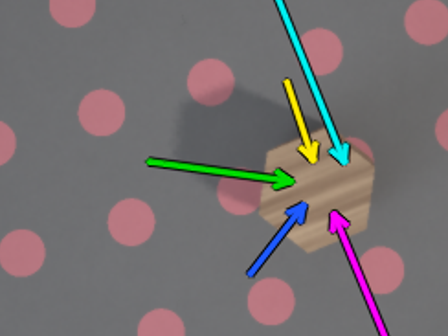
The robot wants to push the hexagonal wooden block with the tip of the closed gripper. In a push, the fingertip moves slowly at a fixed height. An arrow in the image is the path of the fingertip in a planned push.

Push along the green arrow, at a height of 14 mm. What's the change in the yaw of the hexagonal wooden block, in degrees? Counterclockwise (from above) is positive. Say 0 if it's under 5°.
0
